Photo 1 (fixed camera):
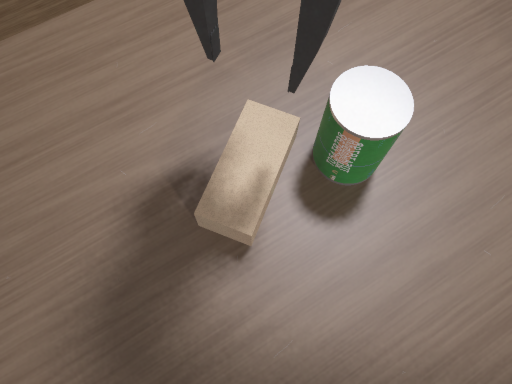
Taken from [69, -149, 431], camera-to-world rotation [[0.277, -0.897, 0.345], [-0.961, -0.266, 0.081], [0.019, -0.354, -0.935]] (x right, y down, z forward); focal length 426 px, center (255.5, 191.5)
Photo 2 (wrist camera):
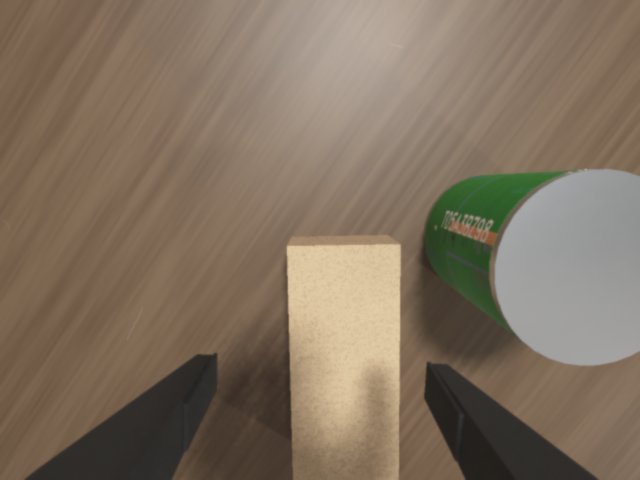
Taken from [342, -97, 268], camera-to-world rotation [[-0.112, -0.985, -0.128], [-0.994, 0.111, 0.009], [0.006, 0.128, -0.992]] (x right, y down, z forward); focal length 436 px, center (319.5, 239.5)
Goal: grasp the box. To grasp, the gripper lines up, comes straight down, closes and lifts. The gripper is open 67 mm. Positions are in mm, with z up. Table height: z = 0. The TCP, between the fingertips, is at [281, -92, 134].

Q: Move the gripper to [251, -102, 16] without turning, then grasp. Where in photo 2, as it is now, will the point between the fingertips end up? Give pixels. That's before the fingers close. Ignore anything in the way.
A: [342, 335]

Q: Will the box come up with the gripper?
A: Yes

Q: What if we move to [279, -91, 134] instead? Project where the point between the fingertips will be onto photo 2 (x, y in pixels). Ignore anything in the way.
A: [319, 381]

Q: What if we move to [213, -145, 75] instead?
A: [446, 443]

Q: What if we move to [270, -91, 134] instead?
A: [321, 408]

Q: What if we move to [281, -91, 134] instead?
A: [317, 376]

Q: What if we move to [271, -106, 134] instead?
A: [368, 399]

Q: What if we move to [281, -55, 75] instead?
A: [240, 327]
